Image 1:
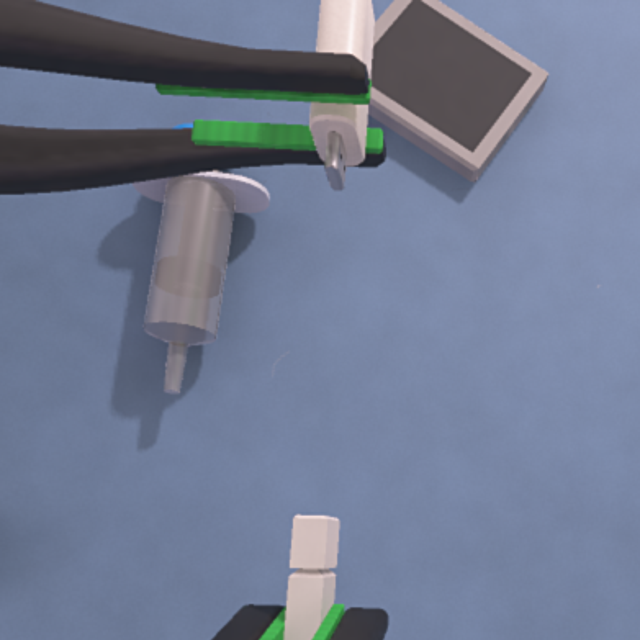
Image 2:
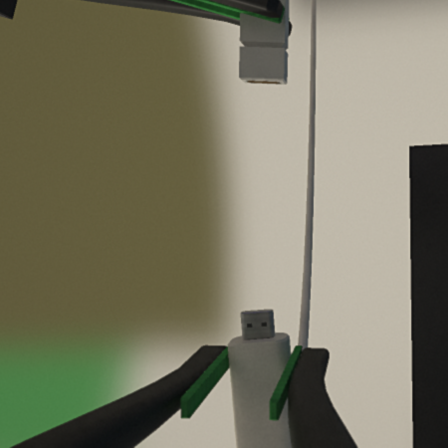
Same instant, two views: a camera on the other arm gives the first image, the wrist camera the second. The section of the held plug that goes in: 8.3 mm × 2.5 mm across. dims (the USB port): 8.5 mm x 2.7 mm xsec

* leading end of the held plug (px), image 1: (334, 179)
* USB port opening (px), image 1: (317, 516)
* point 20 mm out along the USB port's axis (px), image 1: (327, 394)
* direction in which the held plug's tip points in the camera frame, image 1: [-0.01, 0.96, -0.28]
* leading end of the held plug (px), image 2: (256, 310)
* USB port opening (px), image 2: (263, 82)
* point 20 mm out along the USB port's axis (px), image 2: (261, 161)
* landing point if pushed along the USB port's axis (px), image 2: (262, 80)
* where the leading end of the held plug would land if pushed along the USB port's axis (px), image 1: (308, 516)
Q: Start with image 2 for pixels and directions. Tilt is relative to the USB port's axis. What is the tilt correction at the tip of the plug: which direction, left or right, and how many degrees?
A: Right, 6°
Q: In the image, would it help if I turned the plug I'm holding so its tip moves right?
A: Yes
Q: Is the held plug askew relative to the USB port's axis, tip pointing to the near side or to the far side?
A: far side
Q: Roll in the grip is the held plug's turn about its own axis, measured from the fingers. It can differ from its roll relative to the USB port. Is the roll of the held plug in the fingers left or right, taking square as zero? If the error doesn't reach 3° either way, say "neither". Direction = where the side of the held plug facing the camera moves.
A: neither
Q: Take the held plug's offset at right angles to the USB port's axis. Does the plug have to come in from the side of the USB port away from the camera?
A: No
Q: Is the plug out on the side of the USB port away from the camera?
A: No
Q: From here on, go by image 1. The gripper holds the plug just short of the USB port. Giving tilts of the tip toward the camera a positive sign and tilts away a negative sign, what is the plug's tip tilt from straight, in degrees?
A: +6°
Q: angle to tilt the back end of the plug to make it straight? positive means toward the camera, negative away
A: +6°
